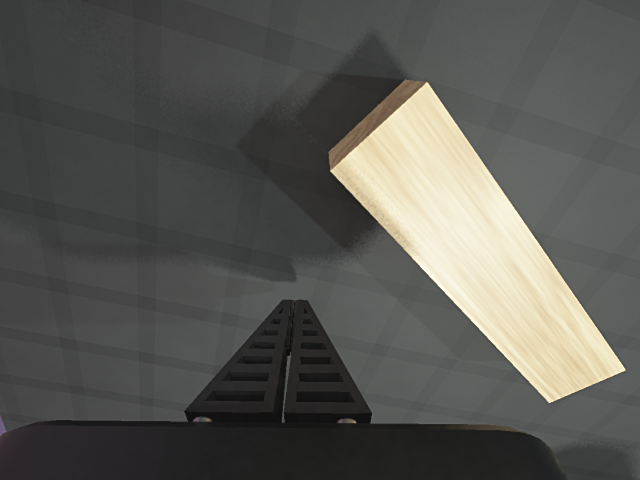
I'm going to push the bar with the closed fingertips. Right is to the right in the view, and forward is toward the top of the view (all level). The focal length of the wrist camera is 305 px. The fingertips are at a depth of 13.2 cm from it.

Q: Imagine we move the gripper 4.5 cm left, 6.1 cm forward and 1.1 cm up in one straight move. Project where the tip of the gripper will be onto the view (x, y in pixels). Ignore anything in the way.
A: (135, 171)

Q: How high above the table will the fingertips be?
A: 2.2 cm

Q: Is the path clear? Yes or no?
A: Yes
